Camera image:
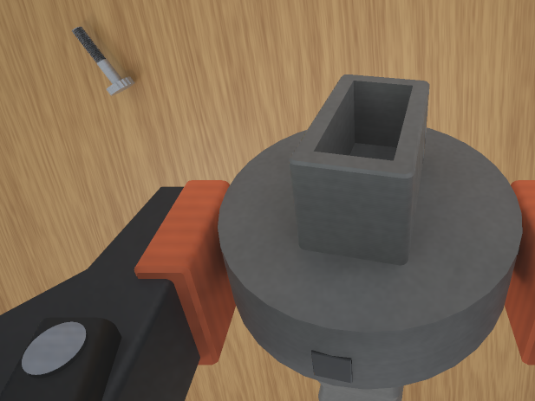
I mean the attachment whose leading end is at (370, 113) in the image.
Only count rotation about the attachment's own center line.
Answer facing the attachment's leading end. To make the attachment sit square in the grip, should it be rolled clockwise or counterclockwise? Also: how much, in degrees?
11° counterclockwise

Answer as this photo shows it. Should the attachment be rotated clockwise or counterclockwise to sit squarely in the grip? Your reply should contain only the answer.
counterclockwise
